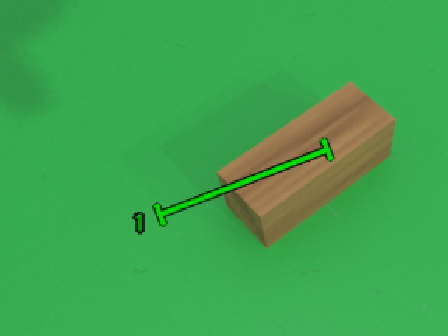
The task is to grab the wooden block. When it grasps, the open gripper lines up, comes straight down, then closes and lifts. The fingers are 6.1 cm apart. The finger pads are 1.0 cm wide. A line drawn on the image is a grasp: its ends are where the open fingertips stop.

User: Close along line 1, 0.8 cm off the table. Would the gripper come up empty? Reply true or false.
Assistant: true
